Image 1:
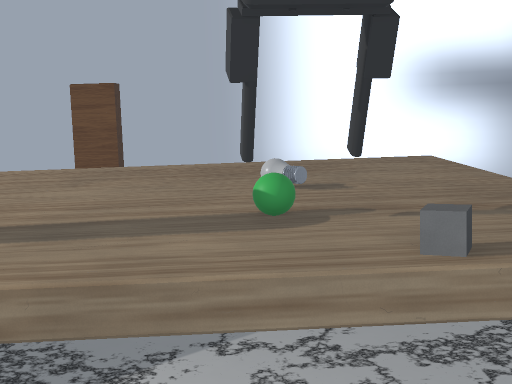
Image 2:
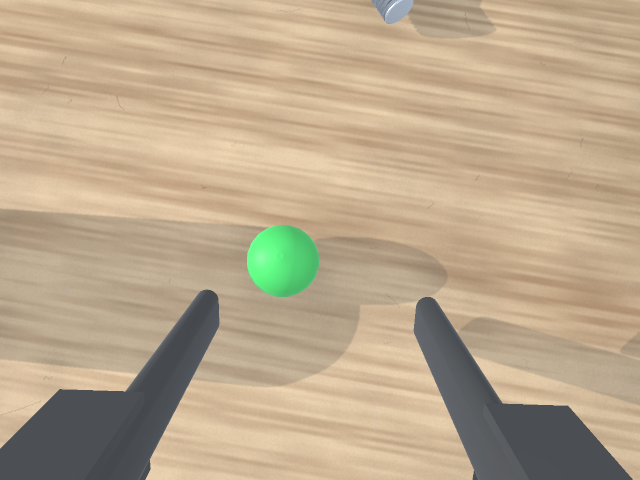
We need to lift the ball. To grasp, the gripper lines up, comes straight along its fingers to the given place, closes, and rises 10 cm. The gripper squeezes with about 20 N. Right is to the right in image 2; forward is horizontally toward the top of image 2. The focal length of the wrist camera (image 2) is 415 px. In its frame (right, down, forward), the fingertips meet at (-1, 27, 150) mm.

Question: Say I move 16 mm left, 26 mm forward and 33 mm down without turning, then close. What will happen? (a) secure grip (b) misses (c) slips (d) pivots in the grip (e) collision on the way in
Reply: a

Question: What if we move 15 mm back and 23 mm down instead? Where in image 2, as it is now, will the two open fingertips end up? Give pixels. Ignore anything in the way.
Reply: (230, 349) and (403, 354)

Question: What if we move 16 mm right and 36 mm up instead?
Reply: (246, 312) and (502, 320)

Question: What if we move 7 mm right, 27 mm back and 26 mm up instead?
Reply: (218, 407) and (463, 415)

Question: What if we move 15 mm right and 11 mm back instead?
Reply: (258, 343) and (456, 349)
